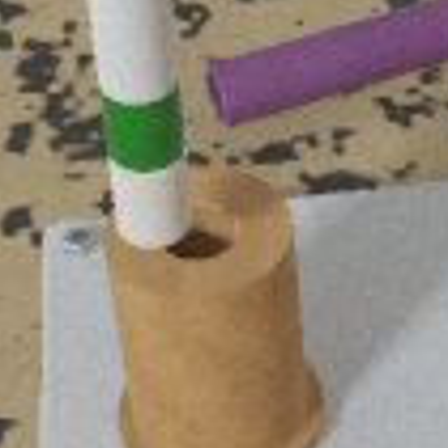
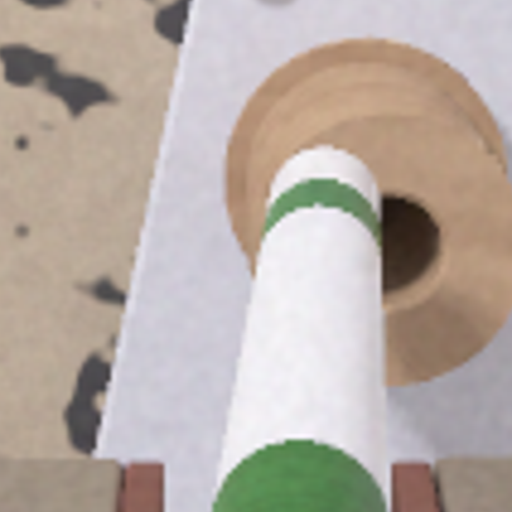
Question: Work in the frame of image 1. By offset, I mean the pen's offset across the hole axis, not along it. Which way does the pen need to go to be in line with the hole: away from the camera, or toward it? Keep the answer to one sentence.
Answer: It needs to go away from the camera.
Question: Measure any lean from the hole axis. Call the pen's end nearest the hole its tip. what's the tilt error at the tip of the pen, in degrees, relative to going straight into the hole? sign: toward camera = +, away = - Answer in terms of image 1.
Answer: -3°
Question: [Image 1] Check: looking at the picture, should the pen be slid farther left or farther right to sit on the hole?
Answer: Farther right
